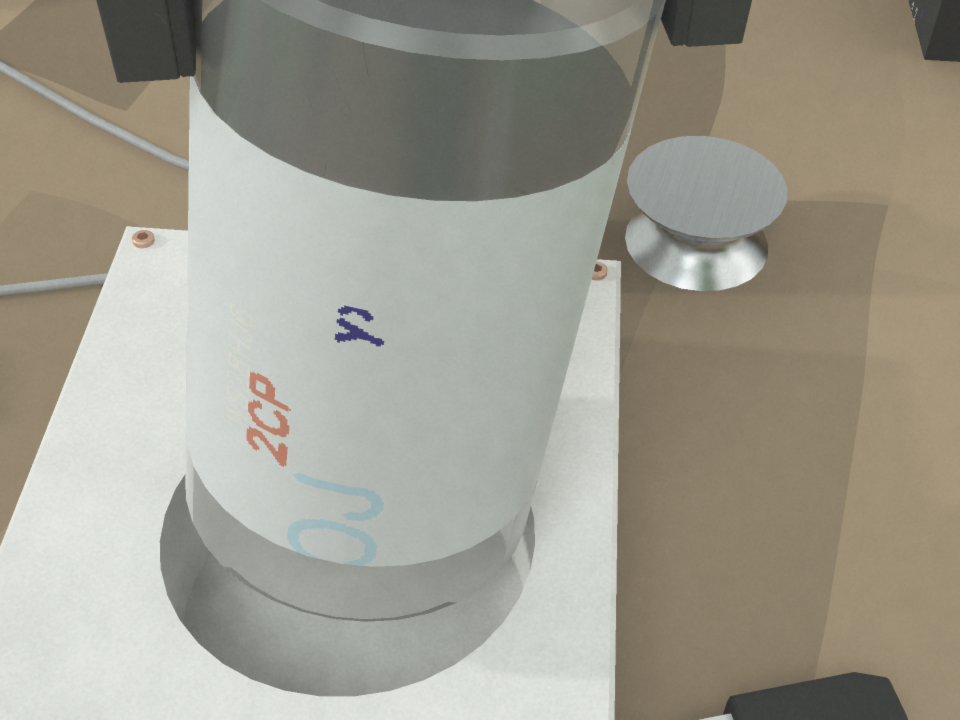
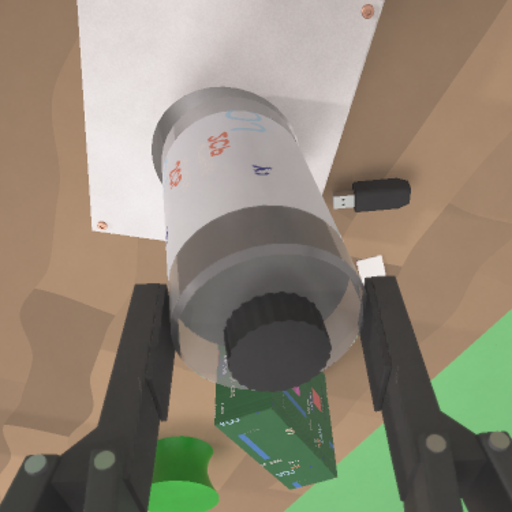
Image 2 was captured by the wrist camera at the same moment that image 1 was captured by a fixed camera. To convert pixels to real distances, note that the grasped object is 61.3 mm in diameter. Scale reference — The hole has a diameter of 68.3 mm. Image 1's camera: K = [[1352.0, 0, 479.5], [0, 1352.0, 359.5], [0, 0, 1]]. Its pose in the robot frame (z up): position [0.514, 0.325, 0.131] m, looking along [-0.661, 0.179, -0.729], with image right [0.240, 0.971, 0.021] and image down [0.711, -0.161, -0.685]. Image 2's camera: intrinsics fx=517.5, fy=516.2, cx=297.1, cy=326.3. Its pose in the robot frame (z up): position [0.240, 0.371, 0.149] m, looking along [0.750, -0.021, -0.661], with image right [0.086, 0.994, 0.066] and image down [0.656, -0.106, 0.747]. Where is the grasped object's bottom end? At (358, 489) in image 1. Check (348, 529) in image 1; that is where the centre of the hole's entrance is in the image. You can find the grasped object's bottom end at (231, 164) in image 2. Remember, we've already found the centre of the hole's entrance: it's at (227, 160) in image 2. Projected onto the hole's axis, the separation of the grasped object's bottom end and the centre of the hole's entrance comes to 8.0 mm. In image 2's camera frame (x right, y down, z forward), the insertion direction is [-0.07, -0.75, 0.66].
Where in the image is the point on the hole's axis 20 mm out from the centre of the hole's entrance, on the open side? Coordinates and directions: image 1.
(343, 460)
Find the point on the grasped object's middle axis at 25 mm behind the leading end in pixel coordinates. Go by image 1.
(372, 389)
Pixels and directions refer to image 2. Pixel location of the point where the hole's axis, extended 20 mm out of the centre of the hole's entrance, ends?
(226, 184)
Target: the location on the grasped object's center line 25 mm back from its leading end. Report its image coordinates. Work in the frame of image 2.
(238, 192)
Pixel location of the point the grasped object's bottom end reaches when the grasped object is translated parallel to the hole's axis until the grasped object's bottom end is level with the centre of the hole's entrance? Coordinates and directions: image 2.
(231, 155)
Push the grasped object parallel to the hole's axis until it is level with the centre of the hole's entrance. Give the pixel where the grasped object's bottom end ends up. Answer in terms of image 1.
(360, 516)
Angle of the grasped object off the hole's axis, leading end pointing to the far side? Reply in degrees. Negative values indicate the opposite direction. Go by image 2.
5
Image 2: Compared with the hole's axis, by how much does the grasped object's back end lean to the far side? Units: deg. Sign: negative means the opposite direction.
-5
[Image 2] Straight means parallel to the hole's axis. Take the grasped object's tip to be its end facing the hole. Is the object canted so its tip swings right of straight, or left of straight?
Left
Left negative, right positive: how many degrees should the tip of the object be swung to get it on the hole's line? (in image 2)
8°
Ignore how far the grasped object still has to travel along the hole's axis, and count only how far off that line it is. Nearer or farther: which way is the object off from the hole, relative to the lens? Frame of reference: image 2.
Nearer
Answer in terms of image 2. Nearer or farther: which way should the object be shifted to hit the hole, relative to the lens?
Farther
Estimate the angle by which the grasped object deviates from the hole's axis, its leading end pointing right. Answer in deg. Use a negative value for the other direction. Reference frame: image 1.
-8
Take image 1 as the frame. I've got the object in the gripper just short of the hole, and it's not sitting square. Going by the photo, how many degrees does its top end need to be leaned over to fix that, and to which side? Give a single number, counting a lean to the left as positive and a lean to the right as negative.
8°
